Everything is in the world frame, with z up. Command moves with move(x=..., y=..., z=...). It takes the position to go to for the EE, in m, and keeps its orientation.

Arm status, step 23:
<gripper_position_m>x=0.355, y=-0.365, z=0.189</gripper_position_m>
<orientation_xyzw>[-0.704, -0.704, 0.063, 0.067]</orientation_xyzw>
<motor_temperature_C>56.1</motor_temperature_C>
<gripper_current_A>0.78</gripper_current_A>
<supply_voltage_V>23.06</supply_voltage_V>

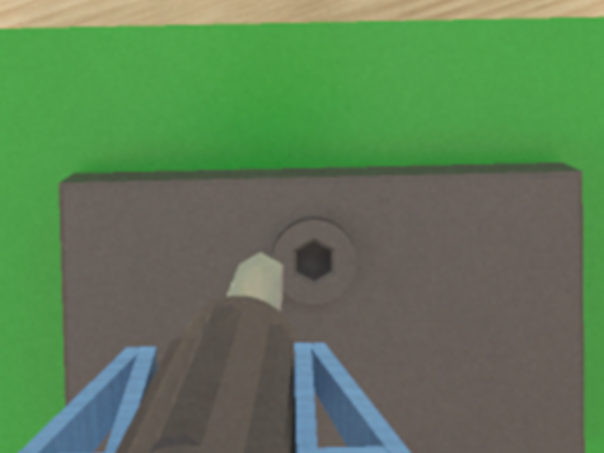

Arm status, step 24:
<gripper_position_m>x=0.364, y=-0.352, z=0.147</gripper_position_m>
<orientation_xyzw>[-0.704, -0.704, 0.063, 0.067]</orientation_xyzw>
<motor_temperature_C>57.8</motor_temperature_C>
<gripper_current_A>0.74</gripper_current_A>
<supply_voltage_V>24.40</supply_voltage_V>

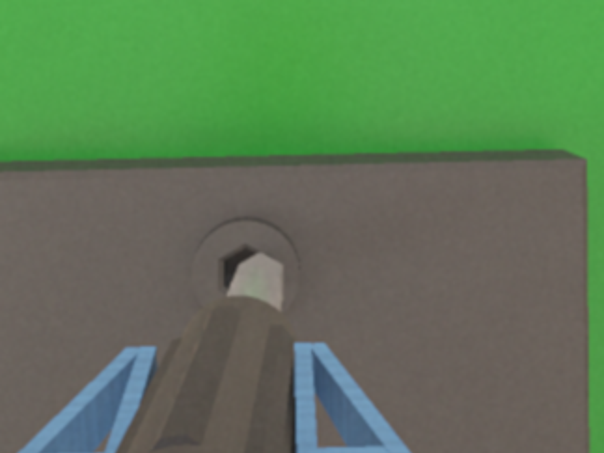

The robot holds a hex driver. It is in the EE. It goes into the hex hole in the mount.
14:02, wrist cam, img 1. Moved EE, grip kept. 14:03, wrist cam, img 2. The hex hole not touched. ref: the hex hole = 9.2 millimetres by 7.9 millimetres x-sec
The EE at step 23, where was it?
x=0.355, y=-0.365, z=0.189
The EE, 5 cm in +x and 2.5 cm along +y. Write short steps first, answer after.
Now at x=0.364, y=-0.352, z=0.147
Move by x=0.050, y=0.025, z=0.000
x: 0.364 + 0.050 = 0.414
y: -0.352 + 0.025 = -0.327
z: 0.147 + 0.000 = 0.147
=> move(x=0.414, y=-0.327, z=0.147)
